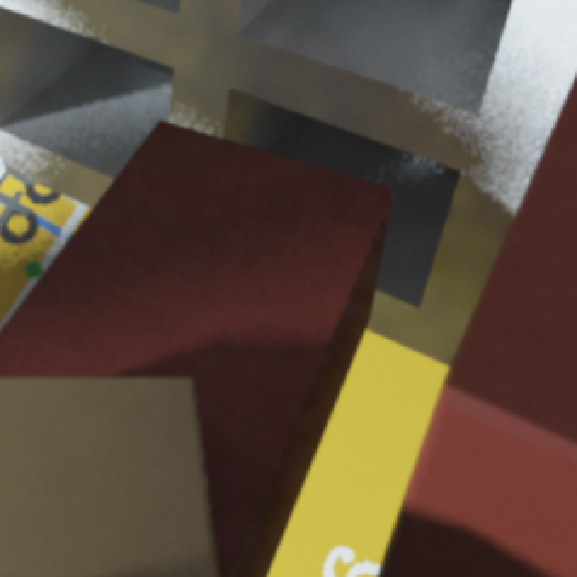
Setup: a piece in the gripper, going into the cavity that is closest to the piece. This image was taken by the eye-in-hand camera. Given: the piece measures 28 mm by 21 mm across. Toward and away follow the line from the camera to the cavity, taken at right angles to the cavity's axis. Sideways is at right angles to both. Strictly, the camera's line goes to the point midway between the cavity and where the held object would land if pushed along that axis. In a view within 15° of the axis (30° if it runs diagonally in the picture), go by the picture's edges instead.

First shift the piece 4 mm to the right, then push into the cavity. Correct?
Not yet. Swing the piece's tail end 5° to the left and 2° nearer to the camera, pivoting on its tip. Twist it 2° clockwise, as seen from its tail end. Then make that move, and guide it straight in.
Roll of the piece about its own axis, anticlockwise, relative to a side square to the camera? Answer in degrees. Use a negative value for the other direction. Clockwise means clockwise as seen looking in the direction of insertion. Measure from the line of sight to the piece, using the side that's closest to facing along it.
17
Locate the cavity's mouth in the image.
(324, 198)
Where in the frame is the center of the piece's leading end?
(267, 216)
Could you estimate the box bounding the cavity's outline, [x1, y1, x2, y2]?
[211, 87, 461, 308]
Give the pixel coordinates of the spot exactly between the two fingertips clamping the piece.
(86, 504)
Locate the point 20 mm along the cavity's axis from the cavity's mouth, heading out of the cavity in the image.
(258, 294)
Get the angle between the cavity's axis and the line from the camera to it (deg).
41°
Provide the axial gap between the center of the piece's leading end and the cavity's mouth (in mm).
9 mm
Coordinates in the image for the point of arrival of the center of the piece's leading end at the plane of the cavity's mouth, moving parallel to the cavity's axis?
(295, 179)
